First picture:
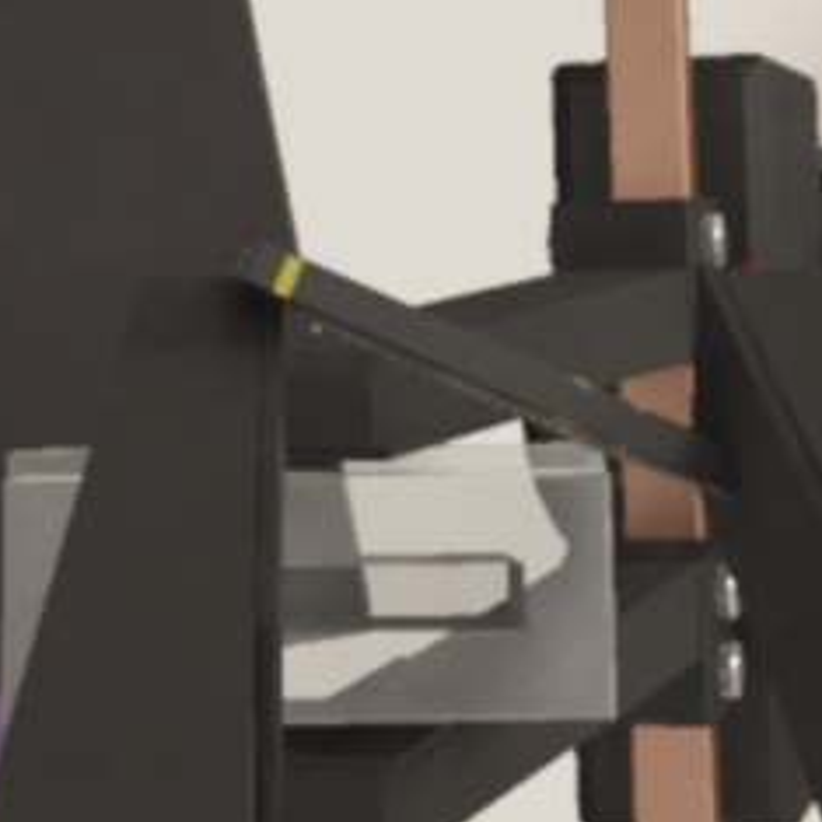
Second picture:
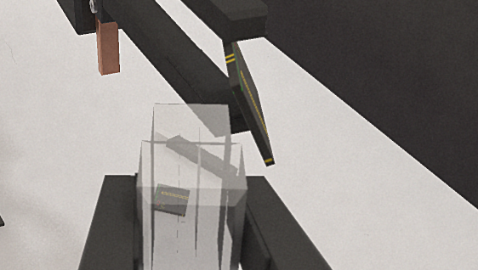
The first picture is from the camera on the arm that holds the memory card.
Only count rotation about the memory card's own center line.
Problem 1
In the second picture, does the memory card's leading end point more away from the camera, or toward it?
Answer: Toward
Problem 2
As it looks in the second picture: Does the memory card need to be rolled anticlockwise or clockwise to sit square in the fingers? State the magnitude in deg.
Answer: 24° clockwise
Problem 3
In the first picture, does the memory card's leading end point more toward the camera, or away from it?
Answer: Away
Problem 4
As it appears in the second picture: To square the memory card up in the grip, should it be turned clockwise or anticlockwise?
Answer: Clockwise
